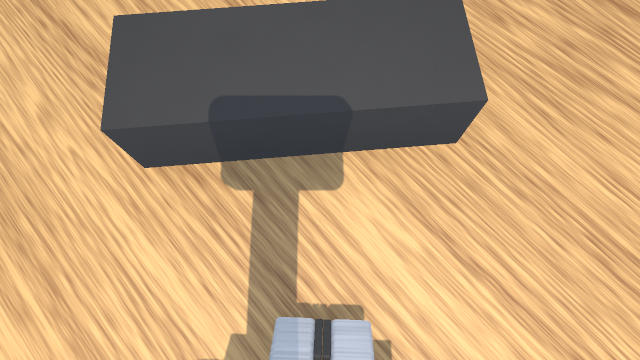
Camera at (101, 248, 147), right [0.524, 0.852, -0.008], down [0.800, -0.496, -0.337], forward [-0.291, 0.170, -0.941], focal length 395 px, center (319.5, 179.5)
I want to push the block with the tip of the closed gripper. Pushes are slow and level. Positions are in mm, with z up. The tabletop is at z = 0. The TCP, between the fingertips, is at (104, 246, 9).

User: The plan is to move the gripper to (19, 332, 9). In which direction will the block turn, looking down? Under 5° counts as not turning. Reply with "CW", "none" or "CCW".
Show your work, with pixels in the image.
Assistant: The push goes from (322, 333) to (389, 38).
In the image, it goes mostly up.
The center of mass is at (295, 83). Projected to the push's height, it's at (296, 93).
The push's line passes right of the center of mass.
Pushing up, right of the center of mass, turns it counterclockwise.
Answer: CCW

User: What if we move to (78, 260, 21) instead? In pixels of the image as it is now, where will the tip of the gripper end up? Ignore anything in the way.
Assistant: (318, 236)

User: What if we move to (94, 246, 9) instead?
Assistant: (307, 307)
